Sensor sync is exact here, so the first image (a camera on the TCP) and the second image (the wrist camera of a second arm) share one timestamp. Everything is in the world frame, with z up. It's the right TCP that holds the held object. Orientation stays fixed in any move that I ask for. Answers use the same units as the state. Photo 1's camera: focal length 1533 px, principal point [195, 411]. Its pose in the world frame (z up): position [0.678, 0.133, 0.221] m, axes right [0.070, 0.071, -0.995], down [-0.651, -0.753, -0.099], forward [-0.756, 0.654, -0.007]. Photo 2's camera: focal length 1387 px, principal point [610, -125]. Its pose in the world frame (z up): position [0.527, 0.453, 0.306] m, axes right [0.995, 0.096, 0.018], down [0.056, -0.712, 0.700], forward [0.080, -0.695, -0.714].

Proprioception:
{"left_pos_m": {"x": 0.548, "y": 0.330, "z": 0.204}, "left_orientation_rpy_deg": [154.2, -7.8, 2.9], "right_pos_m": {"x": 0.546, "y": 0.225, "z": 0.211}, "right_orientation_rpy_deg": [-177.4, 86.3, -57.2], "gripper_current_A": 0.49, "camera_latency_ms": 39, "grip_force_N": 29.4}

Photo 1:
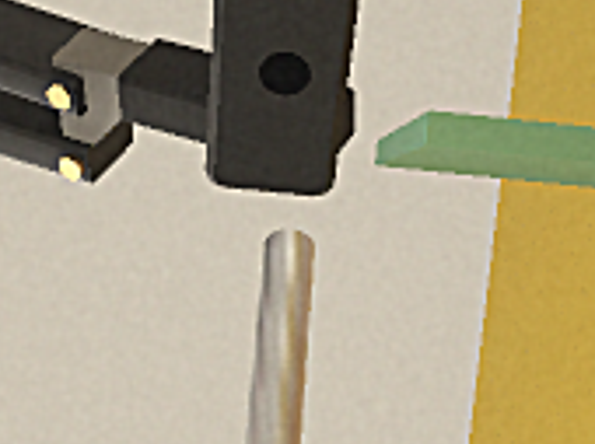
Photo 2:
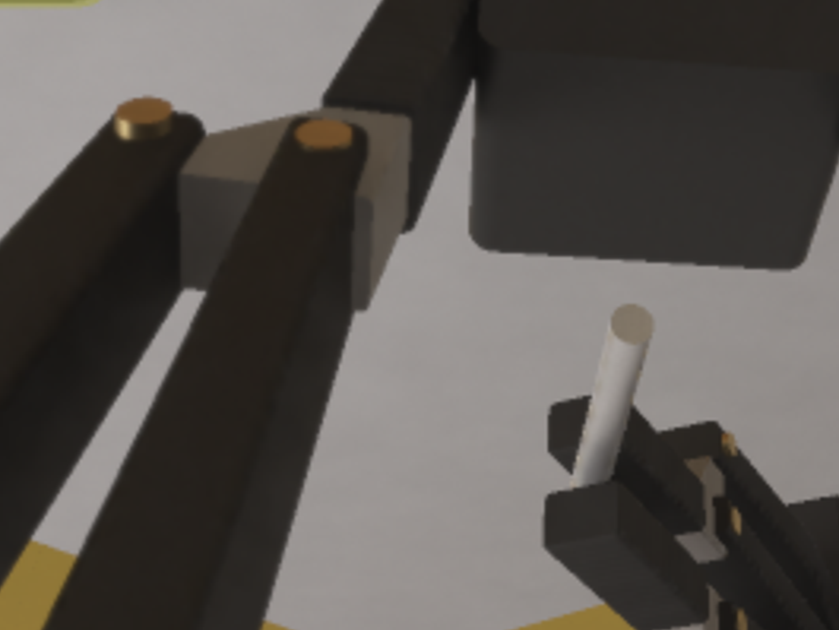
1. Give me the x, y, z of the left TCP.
{"x": 0.548, "y": 0.330, "z": 0.204}
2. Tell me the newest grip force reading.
29.4 N
